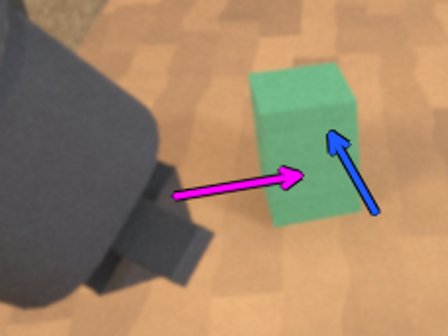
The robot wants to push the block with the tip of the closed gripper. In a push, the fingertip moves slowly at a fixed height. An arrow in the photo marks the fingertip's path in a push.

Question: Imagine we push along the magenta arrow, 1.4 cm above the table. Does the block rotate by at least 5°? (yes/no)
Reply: no

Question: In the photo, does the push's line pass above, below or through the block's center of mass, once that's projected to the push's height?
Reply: Through it

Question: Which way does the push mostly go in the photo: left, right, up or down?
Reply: right

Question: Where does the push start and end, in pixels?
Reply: From [176, 196] to [298, 175]
